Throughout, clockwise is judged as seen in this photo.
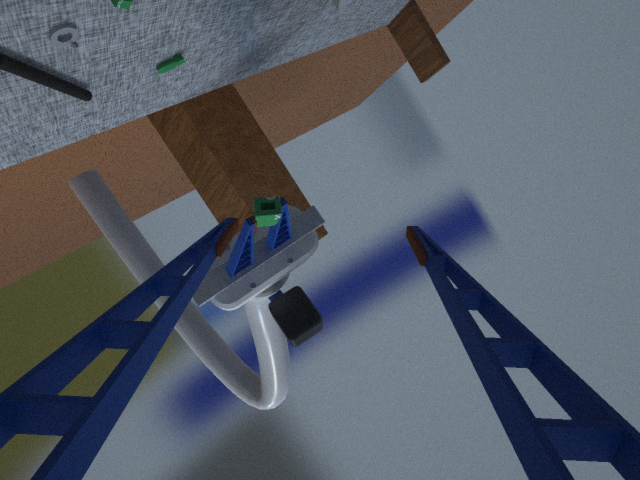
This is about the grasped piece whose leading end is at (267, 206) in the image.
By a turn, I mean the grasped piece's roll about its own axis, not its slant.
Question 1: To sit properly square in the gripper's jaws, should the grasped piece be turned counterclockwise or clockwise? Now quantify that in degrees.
28° counterclockwise

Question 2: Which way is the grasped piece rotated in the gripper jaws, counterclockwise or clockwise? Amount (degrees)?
28° clockwise
